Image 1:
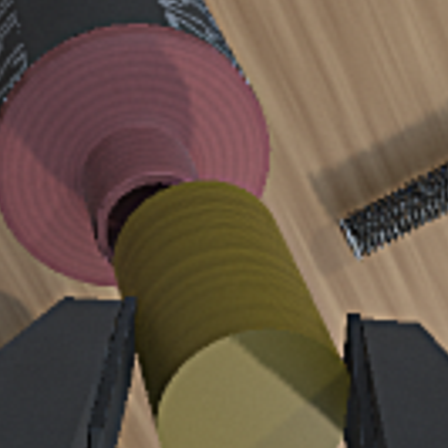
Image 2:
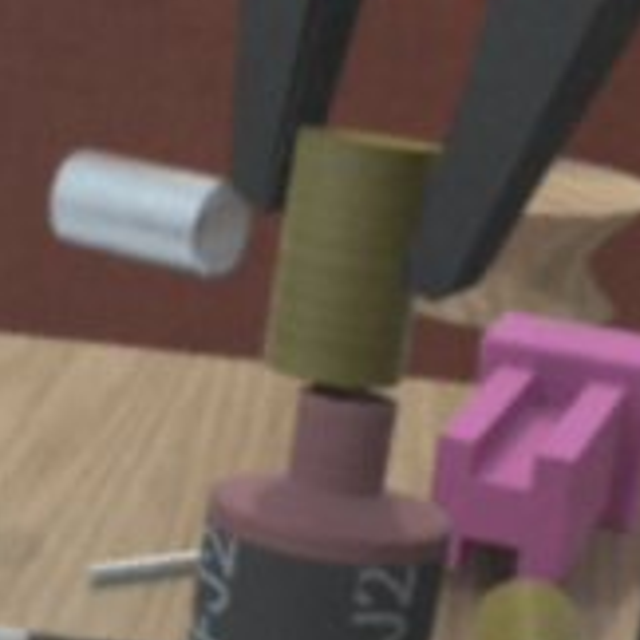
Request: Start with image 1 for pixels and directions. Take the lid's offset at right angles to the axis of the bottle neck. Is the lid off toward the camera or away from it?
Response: away
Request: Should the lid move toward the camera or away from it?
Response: toward
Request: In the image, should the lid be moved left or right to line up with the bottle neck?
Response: Left
